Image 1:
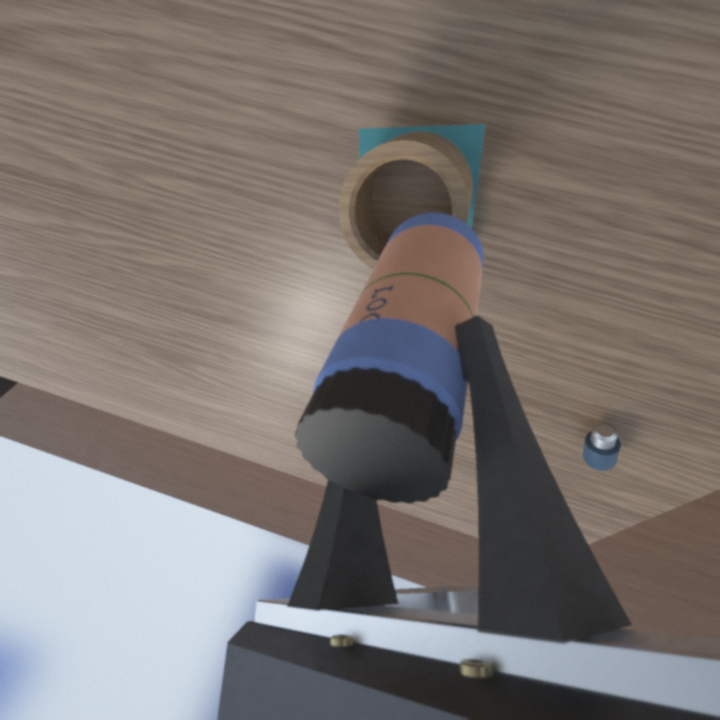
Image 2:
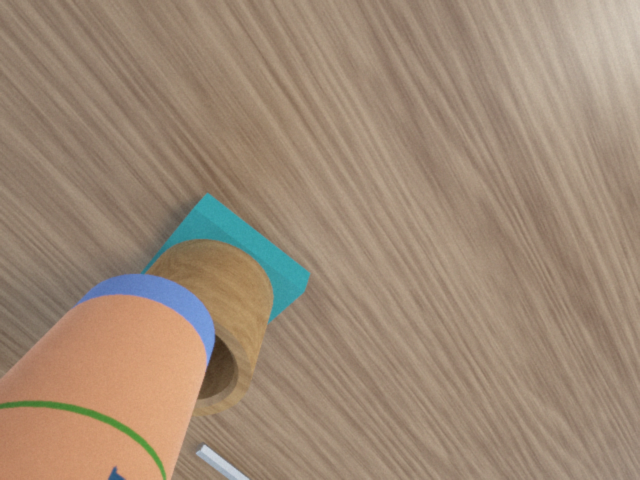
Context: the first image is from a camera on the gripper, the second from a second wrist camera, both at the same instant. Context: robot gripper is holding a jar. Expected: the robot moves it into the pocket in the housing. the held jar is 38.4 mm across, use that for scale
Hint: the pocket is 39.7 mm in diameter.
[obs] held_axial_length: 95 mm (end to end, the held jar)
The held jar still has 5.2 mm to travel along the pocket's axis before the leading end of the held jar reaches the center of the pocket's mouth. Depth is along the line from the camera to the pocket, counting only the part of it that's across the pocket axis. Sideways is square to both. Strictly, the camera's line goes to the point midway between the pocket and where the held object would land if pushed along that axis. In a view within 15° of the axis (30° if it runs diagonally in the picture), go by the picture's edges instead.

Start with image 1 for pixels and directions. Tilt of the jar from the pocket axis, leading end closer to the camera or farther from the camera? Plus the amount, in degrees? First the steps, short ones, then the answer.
If it were straight, the jar would be seen about 21° from end-on
It's seen about 29° from end-on
Its rear end leans 29 - 21 = 8° farther from the camera, so its leading end points closer to the camera
Final answer: 8° closer

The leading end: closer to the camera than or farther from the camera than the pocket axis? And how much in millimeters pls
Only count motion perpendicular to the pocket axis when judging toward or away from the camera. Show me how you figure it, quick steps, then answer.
Image 1: leading end at (433, 258), pocket at (400, 215)
Image 2: leading end at (149, 327), pocket at (173, 365)
Let g be the gap along the axis, d the offset away from image 1's camera, and s the offset to the right in image 1
s ≈ 19.5 mm
In image 1 it looks 4.9 mm out along the axis: 0.3 g + 0.93 d - 0.19 s = 4.9
In image 2 it looks -6.6 mm out along the axis: 0.79 g - 0.49 d - 0.36 s = -6.6
Solving: g = 5.2 mm, d = 7.6 mm
Final answer: 7.6 mm farther

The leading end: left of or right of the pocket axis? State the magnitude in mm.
19.5 mm right

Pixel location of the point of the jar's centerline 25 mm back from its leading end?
(422, 292)

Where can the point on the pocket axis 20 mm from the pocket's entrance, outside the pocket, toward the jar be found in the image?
(390, 230)

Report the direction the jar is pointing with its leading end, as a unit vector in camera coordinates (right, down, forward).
[0.30, -0.67, 0.68]

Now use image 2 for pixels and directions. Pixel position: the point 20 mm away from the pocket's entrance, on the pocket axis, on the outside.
(144, 420)

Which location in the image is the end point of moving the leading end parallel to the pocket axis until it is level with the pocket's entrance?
(157, 316)

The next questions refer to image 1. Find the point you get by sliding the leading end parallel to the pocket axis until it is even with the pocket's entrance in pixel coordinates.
(435, 253)
